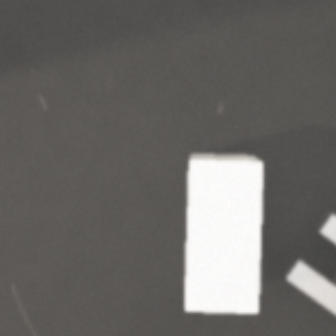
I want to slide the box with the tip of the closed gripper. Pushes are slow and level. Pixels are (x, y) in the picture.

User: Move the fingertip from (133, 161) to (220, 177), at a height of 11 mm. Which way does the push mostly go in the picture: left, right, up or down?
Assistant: right

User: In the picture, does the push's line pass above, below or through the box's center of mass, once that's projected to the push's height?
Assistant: Above it

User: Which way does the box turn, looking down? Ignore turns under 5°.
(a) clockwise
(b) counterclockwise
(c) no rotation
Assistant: a
